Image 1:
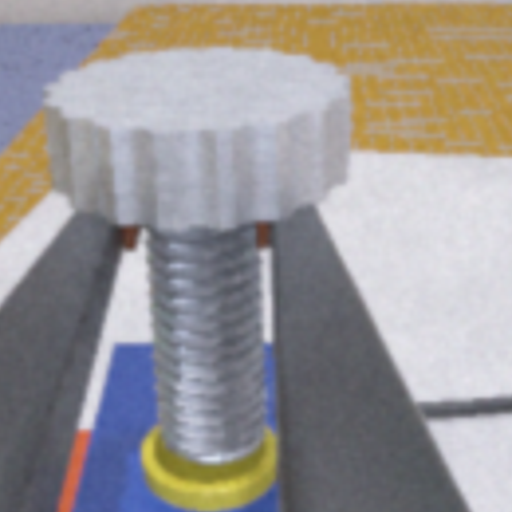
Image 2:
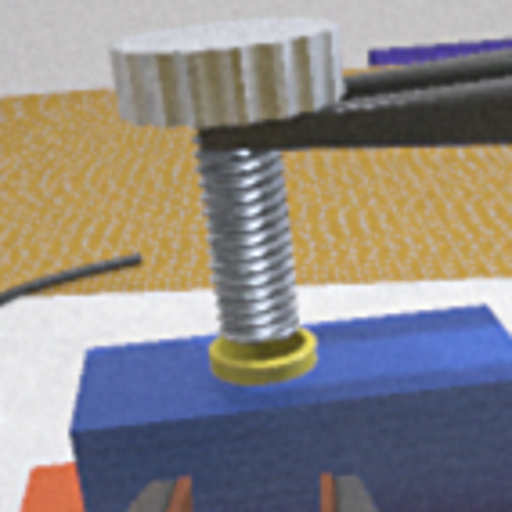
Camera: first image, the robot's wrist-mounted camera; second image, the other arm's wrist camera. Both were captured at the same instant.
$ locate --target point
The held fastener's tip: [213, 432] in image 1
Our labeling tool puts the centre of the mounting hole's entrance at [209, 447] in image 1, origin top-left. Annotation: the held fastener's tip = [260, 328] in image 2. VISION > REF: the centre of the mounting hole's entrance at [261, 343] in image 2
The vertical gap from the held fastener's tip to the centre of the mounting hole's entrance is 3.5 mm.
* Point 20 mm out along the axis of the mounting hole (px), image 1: [203, 359]
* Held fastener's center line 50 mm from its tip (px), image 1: [200, 182]
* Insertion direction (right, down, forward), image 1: [0.02, 0.96, 0.27]
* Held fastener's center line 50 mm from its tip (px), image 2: [233, 114]
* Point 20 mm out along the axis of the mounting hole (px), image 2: [253, 263]
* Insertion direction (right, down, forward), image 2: [0.07, 0.90, 0.43]
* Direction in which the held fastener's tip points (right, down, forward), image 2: [0.08, 0.90, 0.43]
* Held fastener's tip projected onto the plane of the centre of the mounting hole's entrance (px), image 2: [261, 341]
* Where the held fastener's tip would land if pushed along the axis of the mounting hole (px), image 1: [214, 446]

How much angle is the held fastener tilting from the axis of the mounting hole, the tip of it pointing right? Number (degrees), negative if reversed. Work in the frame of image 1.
0

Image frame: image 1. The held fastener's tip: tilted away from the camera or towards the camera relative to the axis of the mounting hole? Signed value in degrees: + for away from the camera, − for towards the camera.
-1
